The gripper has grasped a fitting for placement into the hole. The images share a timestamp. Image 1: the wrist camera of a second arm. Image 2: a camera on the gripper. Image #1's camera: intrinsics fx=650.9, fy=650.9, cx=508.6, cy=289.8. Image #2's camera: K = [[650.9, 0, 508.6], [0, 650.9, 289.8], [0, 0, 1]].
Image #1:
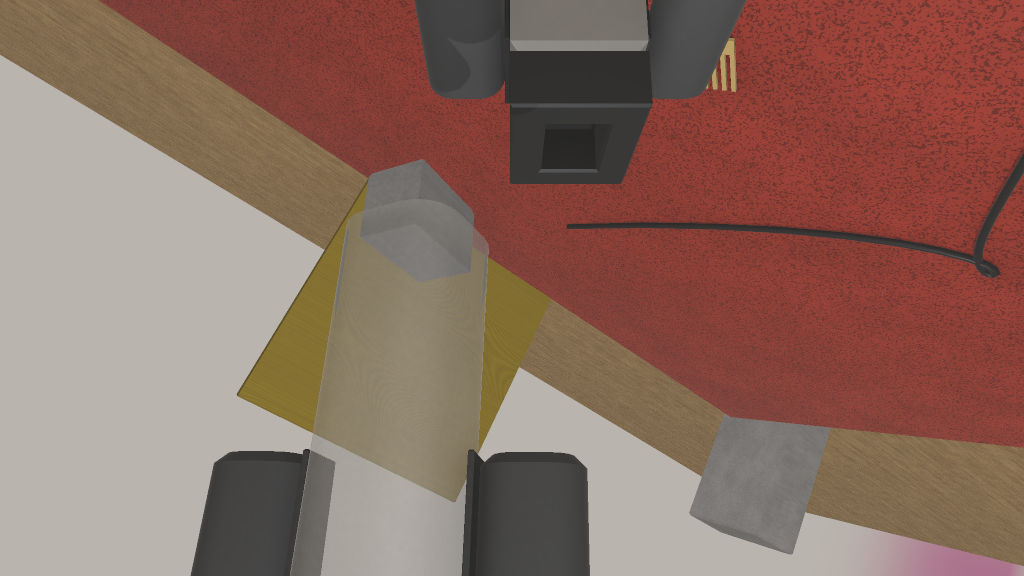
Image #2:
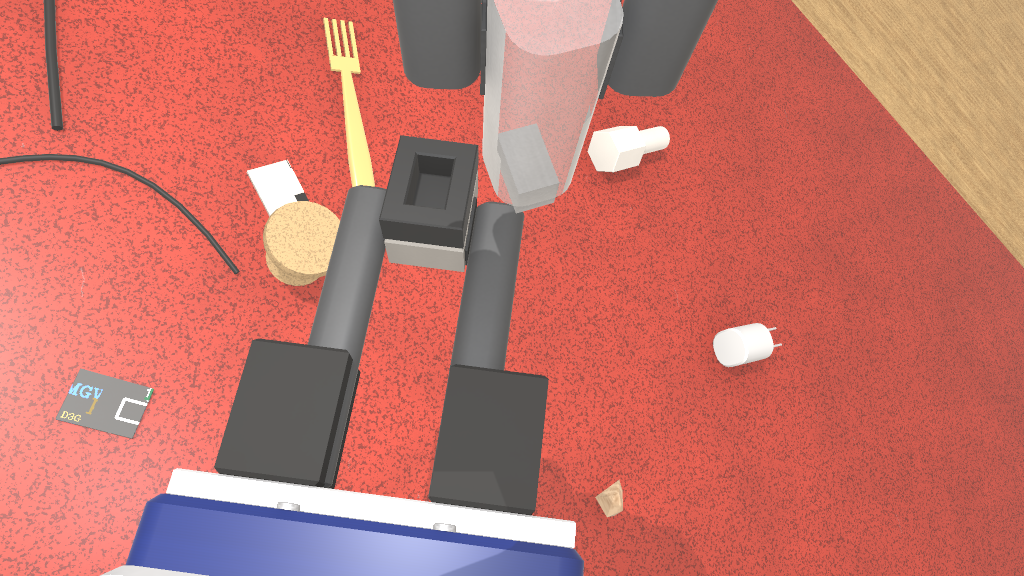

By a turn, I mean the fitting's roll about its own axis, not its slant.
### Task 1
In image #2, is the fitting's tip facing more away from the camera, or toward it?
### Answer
Away
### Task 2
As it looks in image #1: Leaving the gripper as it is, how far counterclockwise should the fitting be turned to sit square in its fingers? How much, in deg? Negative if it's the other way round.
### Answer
-19
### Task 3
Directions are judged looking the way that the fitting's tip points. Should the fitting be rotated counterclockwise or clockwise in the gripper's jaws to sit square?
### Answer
Clockwise
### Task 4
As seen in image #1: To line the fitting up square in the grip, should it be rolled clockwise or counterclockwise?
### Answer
Clockwise
